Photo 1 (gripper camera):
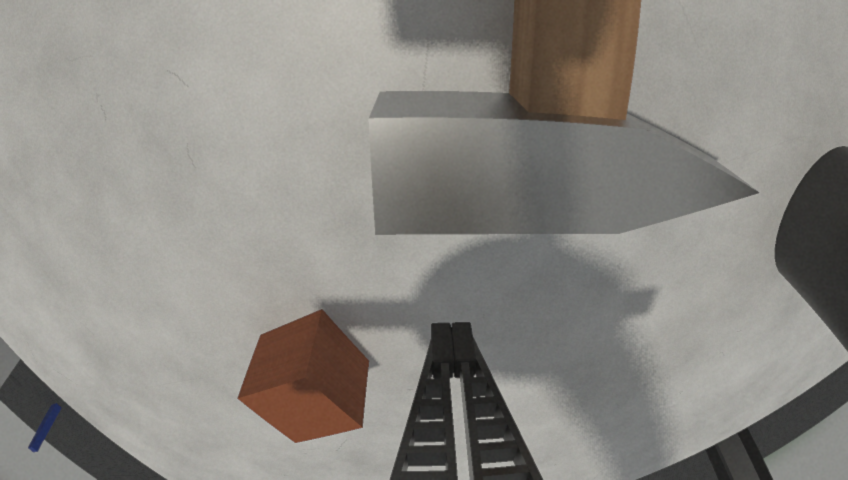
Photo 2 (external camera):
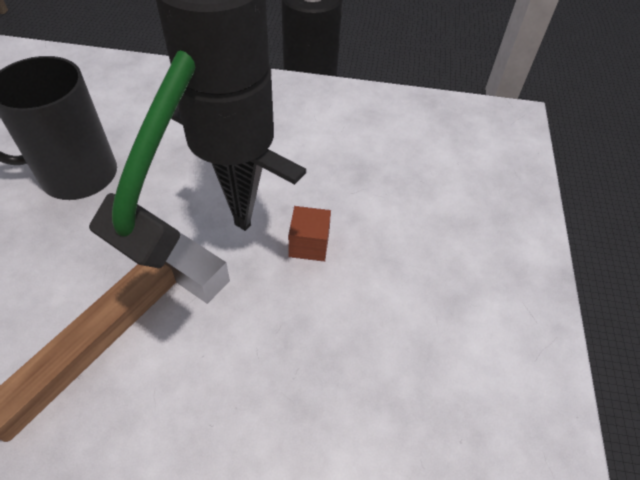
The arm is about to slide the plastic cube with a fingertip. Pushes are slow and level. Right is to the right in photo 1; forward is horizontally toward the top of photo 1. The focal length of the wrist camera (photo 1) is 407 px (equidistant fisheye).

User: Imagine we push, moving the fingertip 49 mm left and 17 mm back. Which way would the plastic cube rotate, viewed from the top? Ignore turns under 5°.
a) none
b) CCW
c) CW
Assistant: b

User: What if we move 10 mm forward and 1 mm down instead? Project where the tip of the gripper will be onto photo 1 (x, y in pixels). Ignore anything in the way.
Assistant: (451, 307)

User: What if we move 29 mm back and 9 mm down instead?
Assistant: (446, 365)

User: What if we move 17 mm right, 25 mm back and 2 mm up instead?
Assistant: (491, 377)

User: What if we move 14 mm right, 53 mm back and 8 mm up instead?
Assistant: (478, 429)
